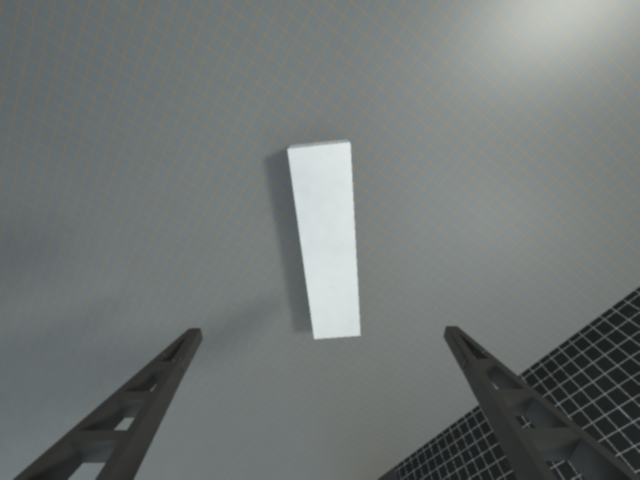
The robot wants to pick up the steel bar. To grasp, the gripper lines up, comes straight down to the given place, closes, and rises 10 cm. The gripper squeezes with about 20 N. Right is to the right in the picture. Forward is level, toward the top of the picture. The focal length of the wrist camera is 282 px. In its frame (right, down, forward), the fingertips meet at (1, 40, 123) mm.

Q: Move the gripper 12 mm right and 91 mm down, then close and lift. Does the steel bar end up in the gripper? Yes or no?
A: Yes

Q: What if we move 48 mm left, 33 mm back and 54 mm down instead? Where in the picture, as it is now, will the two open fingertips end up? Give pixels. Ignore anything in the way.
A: (169, 313) and (329, 312)

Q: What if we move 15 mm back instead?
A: (207, 359) and (438, 357)

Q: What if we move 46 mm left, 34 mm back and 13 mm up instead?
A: (100, 412) and (337, 410)
